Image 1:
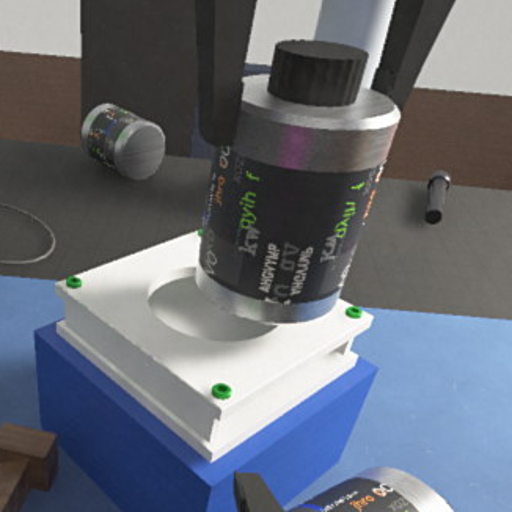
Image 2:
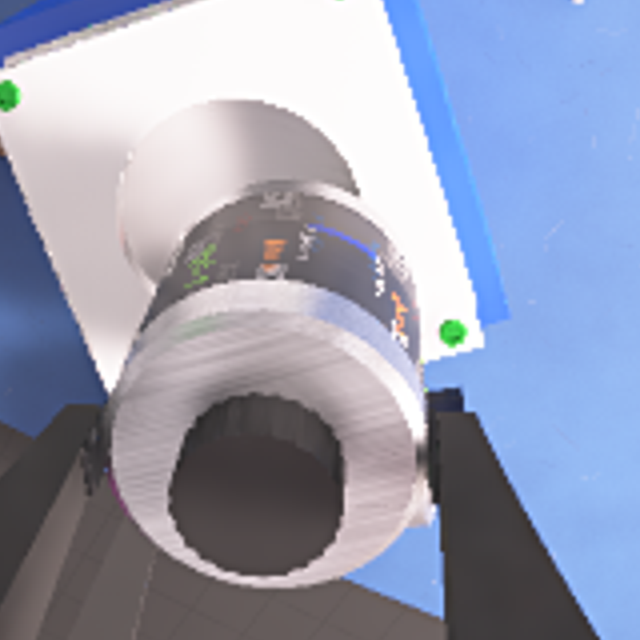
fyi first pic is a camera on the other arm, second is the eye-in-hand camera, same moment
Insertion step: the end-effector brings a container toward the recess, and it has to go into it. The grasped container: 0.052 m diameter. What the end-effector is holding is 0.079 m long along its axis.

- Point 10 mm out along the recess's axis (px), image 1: x=219, y=277
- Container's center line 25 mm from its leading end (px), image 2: x=282, y=348
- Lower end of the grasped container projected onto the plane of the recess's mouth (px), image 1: x=258, y=311
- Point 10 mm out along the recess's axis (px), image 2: x=232, y=236
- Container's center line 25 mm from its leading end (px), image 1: x=279, y=224
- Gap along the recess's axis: 11.0 mm
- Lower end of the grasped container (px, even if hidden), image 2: x=292, y=295
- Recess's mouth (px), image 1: x=215, y=300

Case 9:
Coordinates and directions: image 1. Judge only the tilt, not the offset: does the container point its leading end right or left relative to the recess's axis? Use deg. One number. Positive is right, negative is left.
0
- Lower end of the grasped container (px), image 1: x=264, y=287

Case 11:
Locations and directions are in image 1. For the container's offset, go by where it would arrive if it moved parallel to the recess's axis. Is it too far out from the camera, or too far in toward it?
Too far in toward the camera, 2.9 mm.
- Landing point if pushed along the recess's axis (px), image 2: x=295, y=274
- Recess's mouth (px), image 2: x=238, y=219
